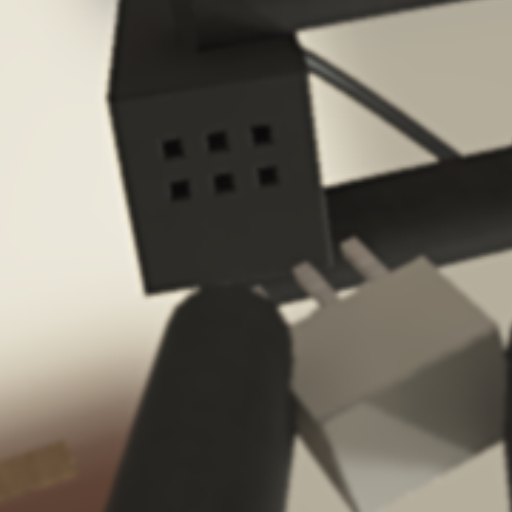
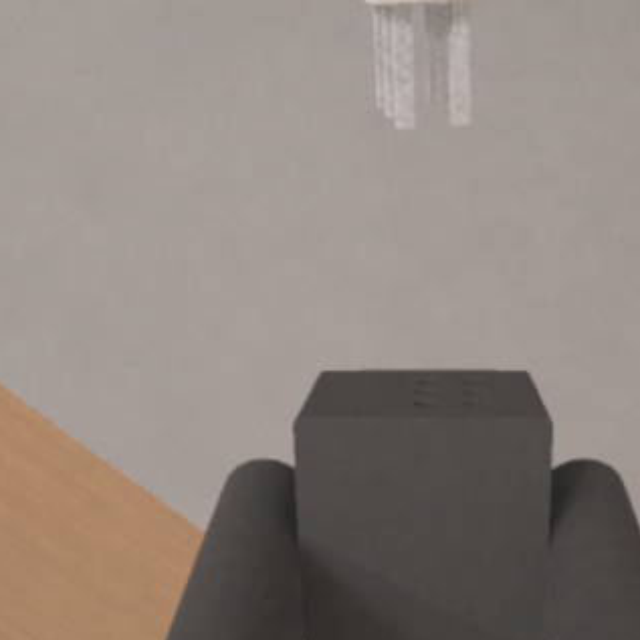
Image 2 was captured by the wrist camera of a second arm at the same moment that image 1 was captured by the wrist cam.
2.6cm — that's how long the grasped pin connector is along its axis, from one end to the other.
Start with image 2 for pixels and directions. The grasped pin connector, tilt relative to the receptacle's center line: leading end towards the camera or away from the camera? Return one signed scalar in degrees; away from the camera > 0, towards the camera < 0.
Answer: 15

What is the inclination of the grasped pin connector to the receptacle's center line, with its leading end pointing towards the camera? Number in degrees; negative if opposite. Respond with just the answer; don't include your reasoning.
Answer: -15

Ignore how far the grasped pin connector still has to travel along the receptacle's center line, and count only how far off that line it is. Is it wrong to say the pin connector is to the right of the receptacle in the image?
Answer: Yes

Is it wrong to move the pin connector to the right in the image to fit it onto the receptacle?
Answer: No

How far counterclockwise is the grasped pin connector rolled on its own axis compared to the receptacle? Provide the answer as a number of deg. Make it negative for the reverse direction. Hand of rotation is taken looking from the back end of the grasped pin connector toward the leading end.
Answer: 12

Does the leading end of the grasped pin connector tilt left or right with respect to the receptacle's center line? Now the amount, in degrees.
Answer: Right, 1°

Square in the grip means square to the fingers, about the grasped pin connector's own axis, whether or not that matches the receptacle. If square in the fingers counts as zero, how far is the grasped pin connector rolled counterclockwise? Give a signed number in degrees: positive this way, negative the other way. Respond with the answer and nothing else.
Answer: 18

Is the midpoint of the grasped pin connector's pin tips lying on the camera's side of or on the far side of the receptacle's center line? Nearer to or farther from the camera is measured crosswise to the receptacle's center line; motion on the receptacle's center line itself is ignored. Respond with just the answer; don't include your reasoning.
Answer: Camera's side

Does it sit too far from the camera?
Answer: No.

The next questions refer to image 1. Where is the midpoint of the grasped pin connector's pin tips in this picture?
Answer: [310, 293]

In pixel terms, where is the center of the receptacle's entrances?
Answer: [219, 162]

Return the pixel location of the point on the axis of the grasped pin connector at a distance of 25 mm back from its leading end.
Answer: [425, 422]

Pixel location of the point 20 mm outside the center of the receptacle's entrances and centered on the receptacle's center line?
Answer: [228, 236]

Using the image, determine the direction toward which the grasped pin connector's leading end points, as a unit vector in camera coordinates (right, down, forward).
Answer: [-0.43, -0.43, 0.80]

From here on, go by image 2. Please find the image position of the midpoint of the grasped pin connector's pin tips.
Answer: [421, 114]

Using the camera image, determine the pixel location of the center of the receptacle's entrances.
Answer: [451, 390]

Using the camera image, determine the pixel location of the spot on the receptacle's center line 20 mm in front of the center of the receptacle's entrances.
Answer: [452, 203]

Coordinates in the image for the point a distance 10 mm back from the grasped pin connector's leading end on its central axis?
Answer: [418, 12]

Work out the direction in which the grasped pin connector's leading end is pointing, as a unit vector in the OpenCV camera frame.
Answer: [0.02, 0.83, 0.56]

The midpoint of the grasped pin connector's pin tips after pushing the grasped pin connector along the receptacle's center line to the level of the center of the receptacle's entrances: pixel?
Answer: [421, 406]

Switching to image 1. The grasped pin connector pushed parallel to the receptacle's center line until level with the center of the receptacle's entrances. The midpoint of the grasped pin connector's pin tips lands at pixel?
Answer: [283, 178]
